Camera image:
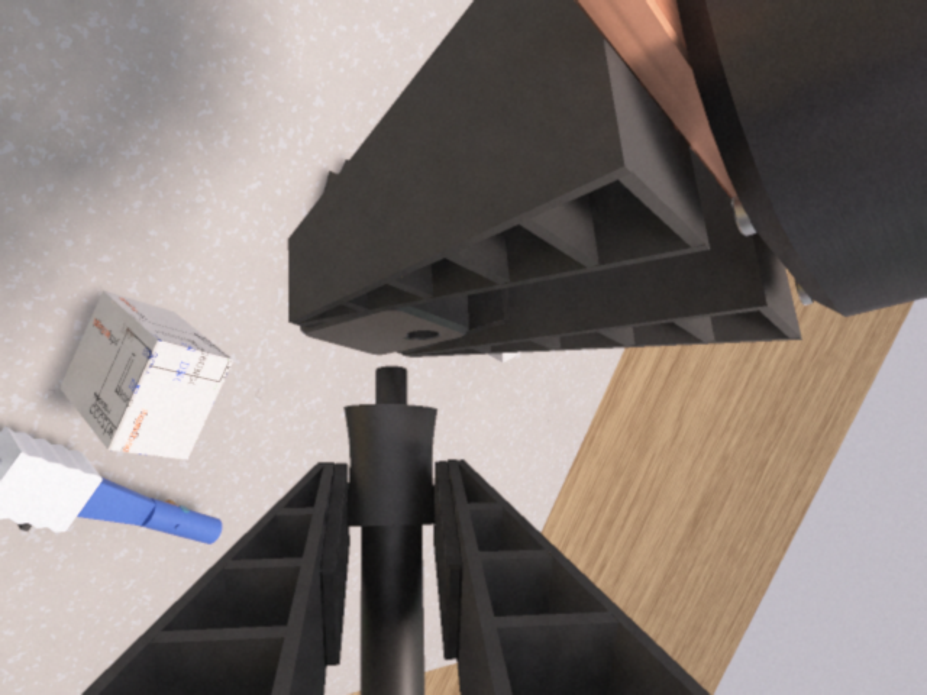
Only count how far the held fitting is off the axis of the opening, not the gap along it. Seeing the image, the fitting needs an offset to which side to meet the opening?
The right
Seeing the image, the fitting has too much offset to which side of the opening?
The left
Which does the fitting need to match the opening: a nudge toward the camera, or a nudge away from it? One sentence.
It needs a nudge away from the camera.
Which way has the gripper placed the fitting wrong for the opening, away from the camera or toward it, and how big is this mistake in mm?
Toward the camera, 8.6 mm.
